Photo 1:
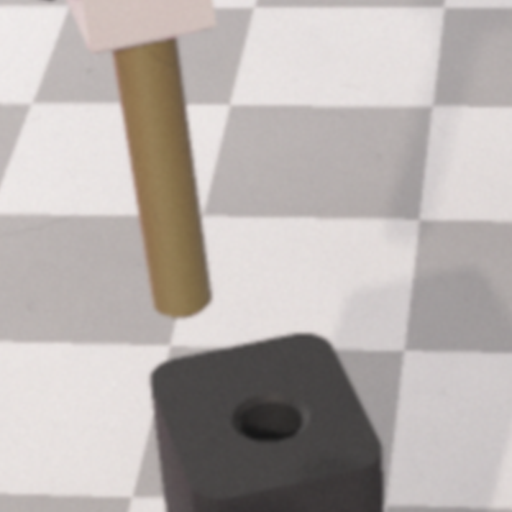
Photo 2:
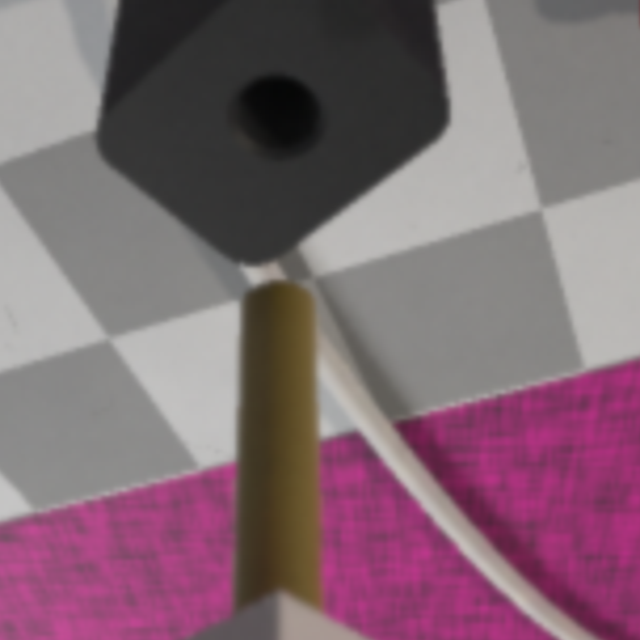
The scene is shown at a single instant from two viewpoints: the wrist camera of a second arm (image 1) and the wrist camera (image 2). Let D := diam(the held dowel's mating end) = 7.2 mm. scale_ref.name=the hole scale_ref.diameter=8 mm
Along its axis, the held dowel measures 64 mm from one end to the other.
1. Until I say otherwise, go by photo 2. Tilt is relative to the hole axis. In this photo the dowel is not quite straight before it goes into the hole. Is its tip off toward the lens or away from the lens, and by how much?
Toward the lens, 2°

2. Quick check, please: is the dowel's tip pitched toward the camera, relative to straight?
Yes

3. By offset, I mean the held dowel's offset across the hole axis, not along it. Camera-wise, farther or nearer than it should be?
Farther

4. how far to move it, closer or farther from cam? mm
closer, 10.8 mm
